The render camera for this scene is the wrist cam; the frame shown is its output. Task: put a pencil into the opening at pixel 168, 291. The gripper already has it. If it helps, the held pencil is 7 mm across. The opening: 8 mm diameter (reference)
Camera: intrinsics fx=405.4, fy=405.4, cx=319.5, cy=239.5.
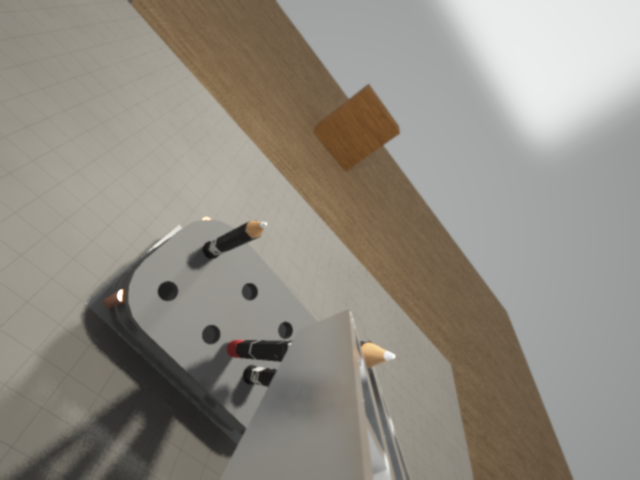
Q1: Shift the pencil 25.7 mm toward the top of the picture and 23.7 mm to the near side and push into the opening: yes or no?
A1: Yes. It's already straight, so go ahead.

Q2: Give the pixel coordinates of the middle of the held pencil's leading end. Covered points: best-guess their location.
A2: [233, 348]

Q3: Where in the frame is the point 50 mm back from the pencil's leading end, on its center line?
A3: [298, 351]

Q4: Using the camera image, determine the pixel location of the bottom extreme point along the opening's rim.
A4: [168, 301]

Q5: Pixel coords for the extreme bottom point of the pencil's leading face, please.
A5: [234, 354]

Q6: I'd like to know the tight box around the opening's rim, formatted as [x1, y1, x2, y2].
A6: [157, 281, 178, 301]

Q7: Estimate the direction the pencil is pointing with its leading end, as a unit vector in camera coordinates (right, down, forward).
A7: [-0.58, 0.19, 0.79]

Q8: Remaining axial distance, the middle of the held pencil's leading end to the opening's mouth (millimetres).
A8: 4.3 mm

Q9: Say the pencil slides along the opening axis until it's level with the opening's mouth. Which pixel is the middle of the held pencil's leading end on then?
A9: [229, 348]
